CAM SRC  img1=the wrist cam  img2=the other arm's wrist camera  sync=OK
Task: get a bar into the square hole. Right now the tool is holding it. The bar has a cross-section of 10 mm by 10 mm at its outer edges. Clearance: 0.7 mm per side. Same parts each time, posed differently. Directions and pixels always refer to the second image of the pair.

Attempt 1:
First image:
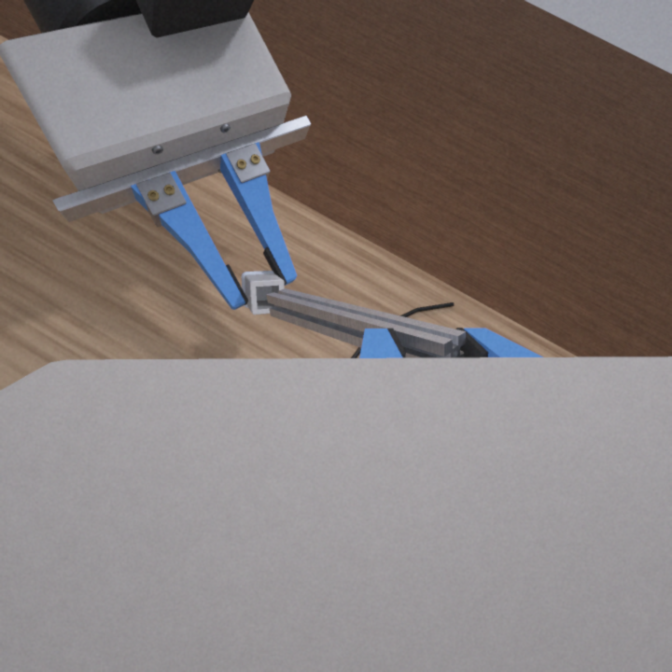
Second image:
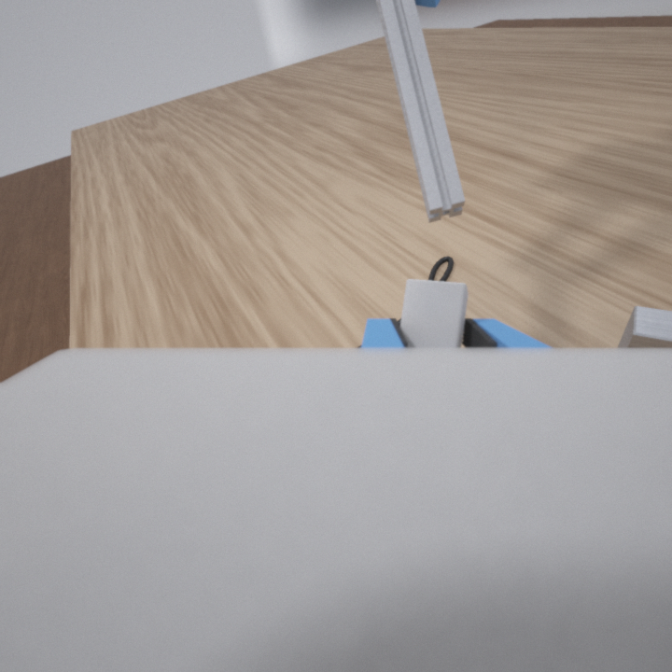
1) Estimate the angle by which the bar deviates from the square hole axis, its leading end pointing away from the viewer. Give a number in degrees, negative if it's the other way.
-2
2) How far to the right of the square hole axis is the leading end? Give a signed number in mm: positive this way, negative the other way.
-0.8
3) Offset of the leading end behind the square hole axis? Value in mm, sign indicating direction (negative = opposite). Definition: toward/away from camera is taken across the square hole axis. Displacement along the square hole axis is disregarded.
-2.1
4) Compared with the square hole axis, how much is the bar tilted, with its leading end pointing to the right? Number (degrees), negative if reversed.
20
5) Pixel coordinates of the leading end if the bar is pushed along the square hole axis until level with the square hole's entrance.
[436, 284]
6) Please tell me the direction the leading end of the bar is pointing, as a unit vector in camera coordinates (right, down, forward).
[0.19, 0.97, -0.14]

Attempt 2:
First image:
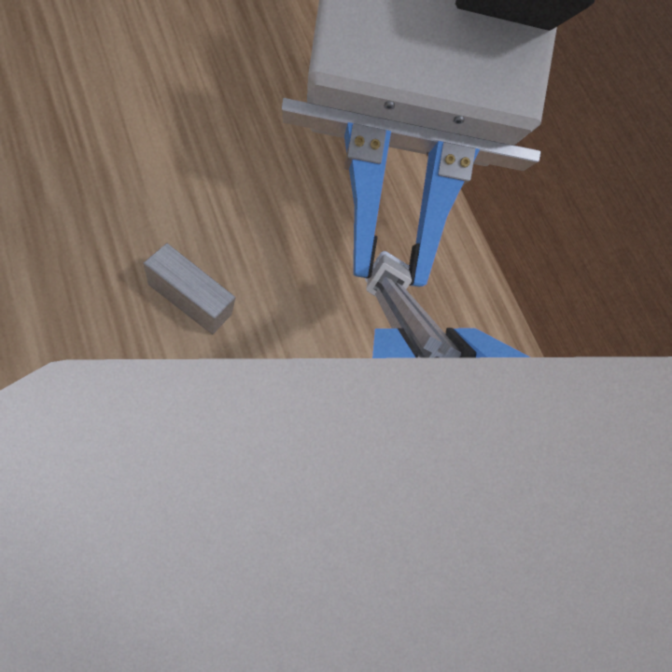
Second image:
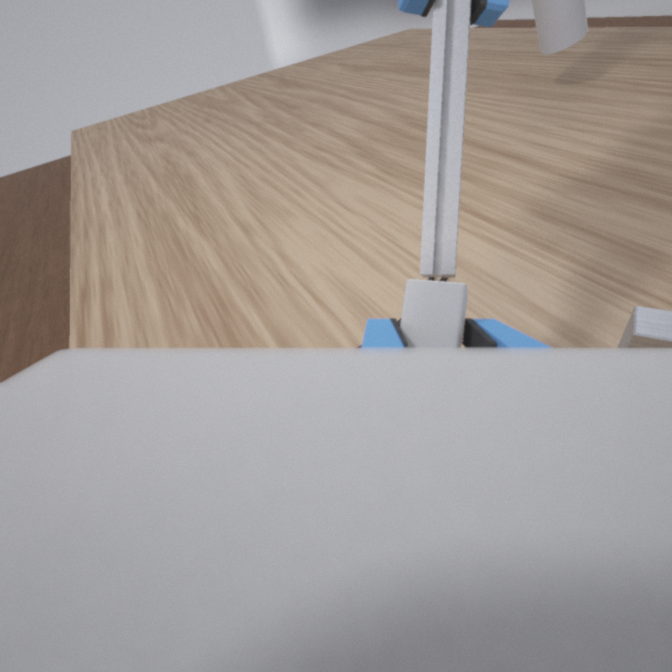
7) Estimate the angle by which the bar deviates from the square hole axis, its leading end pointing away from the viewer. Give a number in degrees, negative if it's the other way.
7
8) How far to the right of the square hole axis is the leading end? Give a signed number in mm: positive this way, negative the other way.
-0.6
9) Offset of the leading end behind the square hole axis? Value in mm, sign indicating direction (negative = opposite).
1.3
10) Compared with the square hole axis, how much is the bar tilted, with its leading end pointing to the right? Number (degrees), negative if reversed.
5
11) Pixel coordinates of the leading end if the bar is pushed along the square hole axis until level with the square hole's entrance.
[436, 287]
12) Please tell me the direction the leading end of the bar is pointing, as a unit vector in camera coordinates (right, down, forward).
[-0.04, 1.00, 0.06]

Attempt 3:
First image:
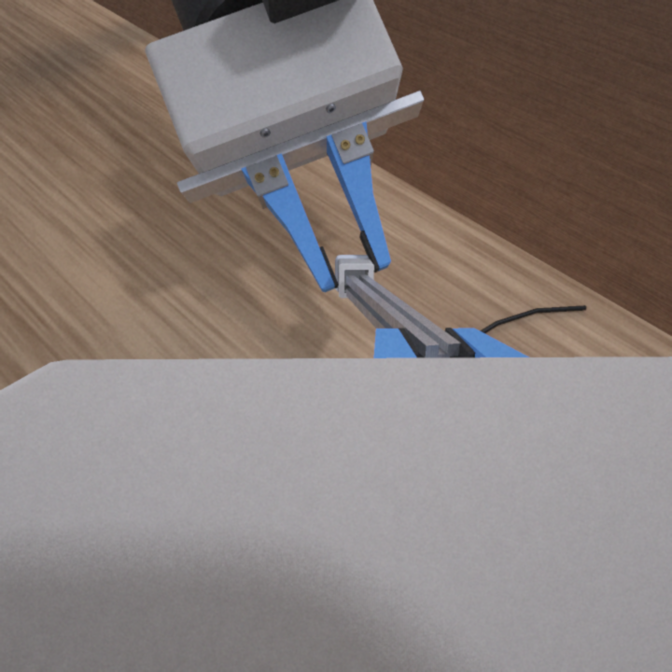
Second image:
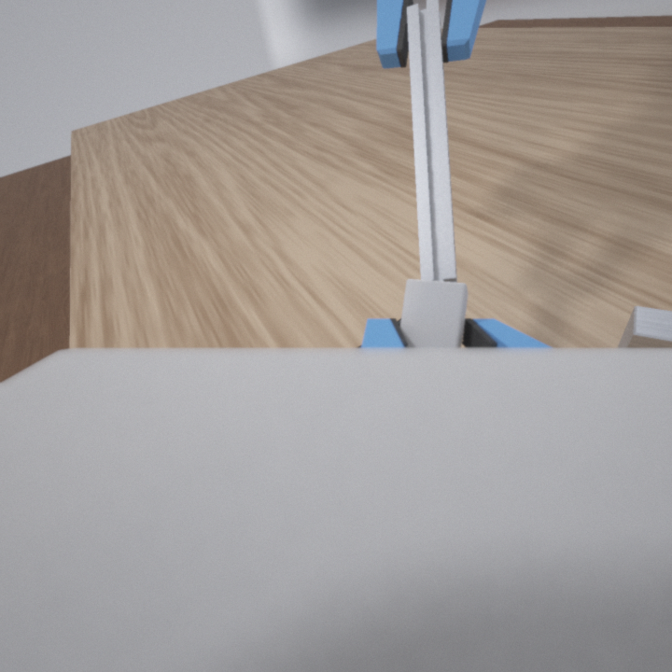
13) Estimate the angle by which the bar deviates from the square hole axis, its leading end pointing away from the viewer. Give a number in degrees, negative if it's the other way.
-3
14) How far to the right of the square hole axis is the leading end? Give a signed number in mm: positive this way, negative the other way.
0.2
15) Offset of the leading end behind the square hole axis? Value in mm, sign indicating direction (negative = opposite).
1.7
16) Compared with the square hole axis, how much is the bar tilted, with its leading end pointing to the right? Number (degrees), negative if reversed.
11
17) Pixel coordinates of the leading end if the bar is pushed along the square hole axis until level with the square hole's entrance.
[439, 287]
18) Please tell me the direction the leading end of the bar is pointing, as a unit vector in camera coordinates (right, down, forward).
[0.02, 0.99, -0.13]
